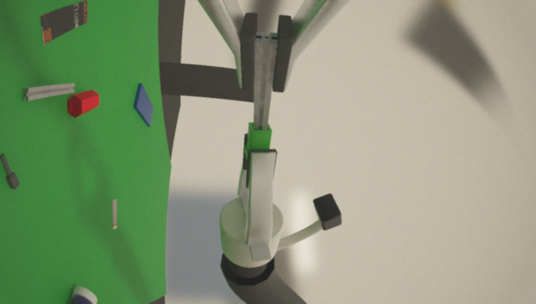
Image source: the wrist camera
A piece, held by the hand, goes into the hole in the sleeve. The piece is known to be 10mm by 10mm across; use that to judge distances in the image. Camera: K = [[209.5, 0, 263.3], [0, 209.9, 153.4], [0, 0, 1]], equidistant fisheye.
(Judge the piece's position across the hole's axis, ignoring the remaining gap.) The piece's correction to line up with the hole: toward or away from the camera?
Away
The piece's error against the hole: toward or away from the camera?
Toward
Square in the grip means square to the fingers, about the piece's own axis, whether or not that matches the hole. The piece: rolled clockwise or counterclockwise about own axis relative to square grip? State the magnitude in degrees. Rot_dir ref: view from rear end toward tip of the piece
Can't tell exactly from this view: probably between 23° clockwise and 11° counterclockwise. A closer look or another angle would help.
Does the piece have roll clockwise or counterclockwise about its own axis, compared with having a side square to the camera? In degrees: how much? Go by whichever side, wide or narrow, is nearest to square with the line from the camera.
Unclear from this view: somewhere between 7° clockwise and 28° counterclockwise. A closer look or another angle would help.
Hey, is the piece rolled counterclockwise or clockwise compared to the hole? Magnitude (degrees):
Can't tell exactly from this view: probably between 42° clockwise and 7° clockwise. I'd look again from closer, or from another side.
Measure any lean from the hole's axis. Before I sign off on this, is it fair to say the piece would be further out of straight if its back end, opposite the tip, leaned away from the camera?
No
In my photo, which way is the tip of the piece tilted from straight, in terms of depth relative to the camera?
Away from the camera
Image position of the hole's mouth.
(260, 126)
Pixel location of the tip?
(260, 123)
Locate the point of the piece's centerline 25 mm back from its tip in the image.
(262, 102)
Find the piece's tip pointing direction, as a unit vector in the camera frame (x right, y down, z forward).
[-0.05, 0.42, 0.90]
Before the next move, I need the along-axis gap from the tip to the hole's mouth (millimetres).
4.6
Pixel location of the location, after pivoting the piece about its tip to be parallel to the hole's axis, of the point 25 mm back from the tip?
(264, 90)
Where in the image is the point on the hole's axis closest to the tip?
(260, 121)
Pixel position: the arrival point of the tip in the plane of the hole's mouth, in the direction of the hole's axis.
(260, 129)
